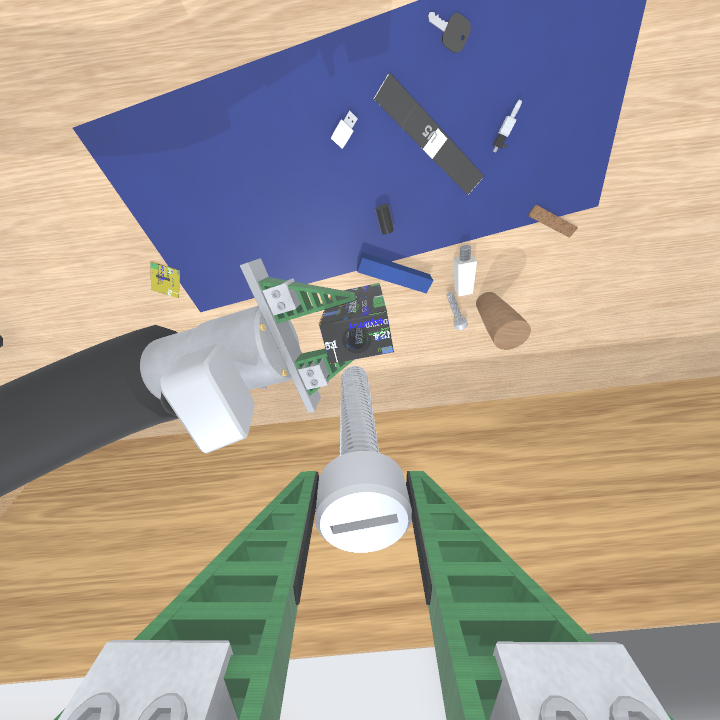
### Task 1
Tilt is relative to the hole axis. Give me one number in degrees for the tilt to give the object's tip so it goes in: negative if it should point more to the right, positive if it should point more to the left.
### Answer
-3°

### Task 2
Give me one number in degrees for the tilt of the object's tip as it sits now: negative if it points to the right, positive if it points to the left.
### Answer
+3°

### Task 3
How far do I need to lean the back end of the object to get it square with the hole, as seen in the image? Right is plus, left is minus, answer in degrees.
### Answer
-3°
